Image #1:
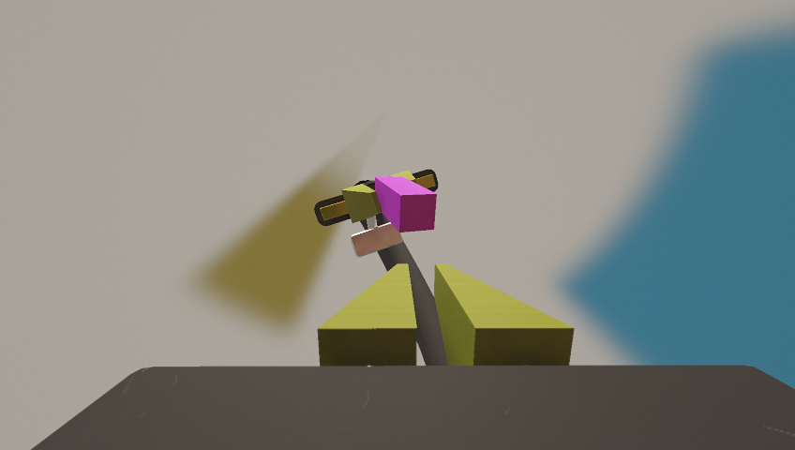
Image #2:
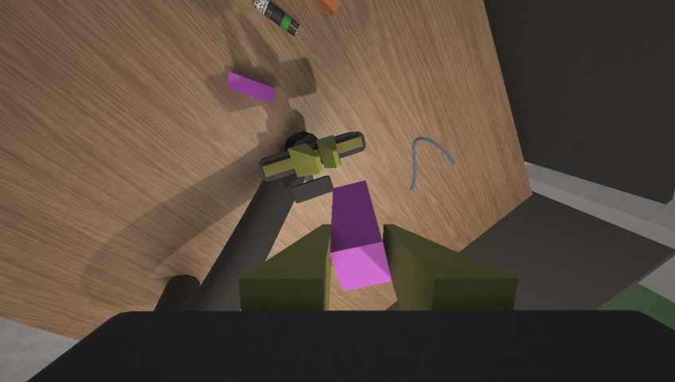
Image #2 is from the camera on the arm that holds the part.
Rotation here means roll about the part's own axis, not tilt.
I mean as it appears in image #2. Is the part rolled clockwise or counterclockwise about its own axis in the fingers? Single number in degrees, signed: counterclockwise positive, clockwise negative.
+15
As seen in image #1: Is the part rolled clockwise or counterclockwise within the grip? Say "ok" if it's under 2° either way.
clockwise
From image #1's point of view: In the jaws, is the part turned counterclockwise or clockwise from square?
clockwise
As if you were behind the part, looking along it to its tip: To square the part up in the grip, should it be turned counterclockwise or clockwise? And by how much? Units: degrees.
clockwise, 15°
